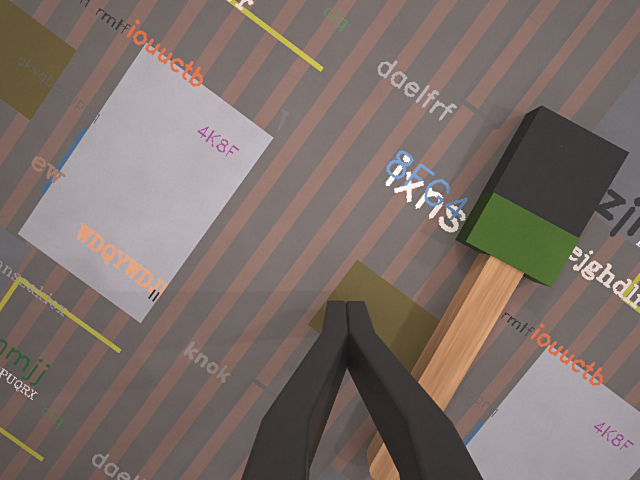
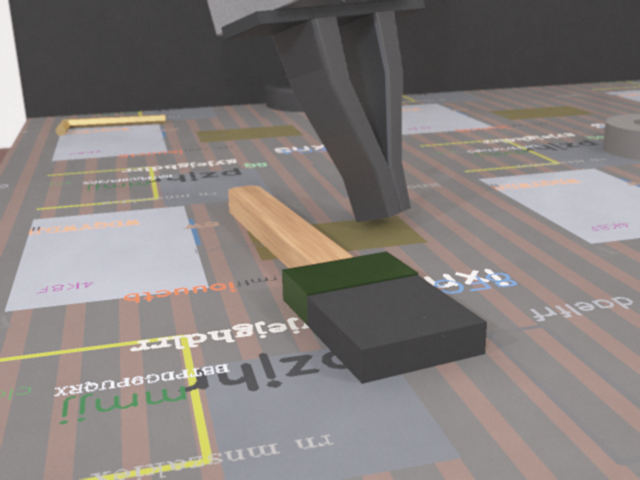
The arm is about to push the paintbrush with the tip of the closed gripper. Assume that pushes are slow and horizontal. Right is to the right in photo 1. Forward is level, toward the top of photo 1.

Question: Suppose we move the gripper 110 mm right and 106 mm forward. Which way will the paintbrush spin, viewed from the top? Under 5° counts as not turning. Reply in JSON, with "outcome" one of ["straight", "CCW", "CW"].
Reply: {"outcome": "CW"}
